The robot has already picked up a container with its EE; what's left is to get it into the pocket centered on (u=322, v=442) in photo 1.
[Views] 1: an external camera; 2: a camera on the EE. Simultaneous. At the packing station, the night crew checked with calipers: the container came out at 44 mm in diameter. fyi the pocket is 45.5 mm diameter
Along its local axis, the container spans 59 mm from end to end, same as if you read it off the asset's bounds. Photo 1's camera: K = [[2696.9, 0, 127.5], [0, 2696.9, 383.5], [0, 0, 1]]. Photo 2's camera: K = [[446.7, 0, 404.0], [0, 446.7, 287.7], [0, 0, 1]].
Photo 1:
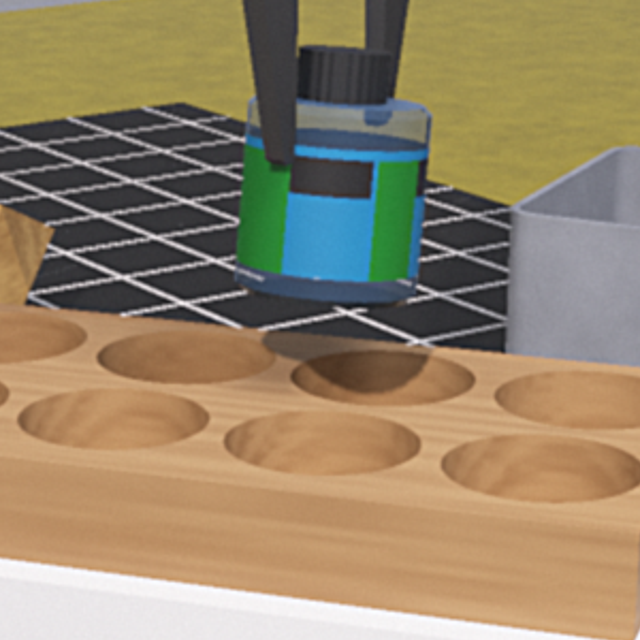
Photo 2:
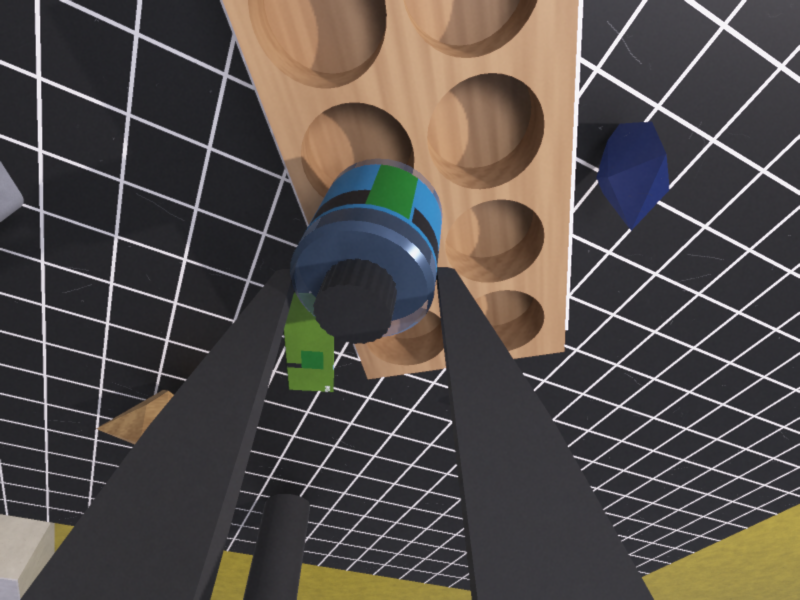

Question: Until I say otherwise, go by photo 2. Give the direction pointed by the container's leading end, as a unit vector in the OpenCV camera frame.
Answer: [0.12, -0.62, 0.78]
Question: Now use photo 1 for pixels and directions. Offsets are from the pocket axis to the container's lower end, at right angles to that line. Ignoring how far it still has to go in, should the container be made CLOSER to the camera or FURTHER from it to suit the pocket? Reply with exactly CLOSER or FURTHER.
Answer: CLOSER
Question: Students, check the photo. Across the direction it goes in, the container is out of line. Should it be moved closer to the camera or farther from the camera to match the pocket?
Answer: Closer
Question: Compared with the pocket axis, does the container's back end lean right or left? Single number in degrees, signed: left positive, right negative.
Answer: -4
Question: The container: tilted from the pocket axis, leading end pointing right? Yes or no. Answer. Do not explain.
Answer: no
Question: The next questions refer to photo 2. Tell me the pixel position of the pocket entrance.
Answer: [485, 135]
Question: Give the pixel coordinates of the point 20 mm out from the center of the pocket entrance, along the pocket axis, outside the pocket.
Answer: [494, 156]
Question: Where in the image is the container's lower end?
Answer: [384, 212]
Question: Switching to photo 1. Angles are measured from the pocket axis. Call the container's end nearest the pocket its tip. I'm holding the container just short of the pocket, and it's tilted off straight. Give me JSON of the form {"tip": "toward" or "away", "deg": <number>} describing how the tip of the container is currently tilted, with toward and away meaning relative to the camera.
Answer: {"tip": "toward", "deg": 7}
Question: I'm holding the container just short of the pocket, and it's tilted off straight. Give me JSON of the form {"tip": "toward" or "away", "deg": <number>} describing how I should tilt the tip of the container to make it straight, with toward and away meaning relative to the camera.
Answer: {"tip": "away", "deg": 7}
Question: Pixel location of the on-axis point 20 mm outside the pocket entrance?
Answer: [323, 358]
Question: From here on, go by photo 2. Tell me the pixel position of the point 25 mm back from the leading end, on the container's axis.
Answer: [373, 248]
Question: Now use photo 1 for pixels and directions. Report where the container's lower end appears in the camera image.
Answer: [324, 293]
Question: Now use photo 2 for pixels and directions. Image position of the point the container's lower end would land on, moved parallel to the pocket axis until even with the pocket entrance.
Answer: [385, 185]
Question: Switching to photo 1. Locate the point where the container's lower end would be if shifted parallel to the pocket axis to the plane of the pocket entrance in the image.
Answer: [322, 382]
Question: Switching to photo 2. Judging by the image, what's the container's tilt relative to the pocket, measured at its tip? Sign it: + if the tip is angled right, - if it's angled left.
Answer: 7°
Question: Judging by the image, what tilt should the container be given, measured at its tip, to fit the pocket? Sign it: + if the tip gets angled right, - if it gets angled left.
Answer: -7°
